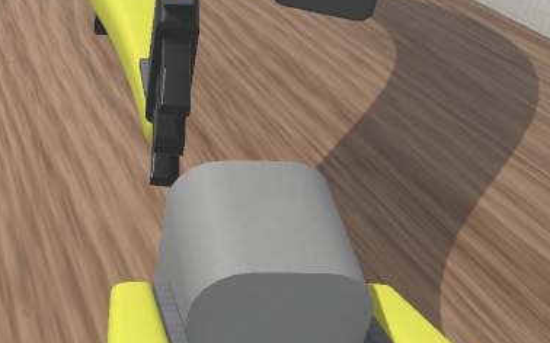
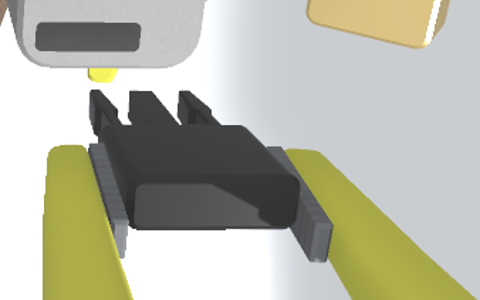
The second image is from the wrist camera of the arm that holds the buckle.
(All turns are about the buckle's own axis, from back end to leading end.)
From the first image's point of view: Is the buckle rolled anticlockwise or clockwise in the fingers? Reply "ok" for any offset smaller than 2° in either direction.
ok

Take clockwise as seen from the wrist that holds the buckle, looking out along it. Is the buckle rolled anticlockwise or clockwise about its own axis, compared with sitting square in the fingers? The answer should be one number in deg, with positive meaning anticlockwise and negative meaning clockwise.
0
